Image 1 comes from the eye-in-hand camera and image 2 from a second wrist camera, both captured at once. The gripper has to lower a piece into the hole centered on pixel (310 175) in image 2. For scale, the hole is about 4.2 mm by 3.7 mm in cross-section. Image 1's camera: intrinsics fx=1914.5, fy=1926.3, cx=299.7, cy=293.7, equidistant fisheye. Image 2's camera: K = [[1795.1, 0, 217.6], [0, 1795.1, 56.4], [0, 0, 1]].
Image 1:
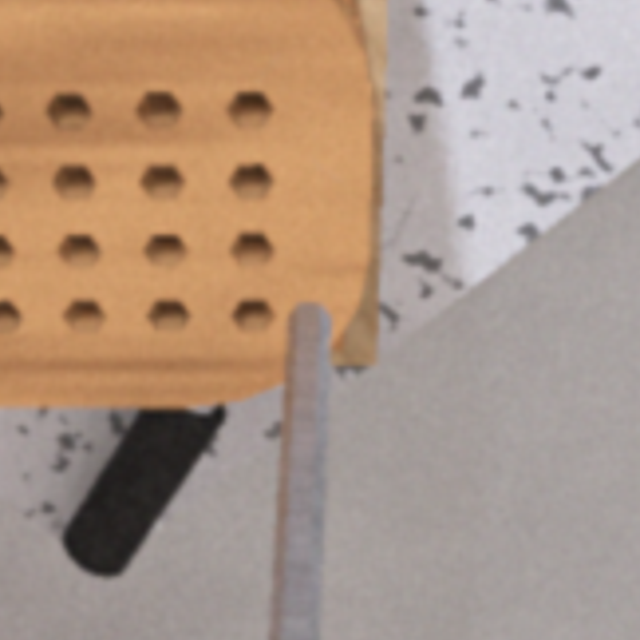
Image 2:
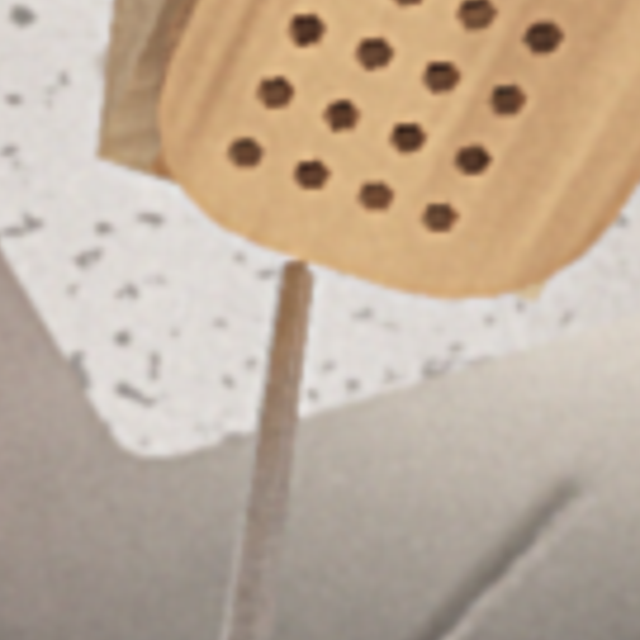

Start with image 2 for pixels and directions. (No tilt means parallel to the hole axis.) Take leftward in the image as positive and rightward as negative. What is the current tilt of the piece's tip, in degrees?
-6°

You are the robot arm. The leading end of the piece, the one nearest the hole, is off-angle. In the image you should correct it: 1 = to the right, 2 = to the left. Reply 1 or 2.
2

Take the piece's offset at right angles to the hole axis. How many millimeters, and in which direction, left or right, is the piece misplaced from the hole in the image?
2.0 mm, left

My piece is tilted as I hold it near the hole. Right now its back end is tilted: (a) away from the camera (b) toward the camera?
b

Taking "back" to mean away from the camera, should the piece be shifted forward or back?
forward
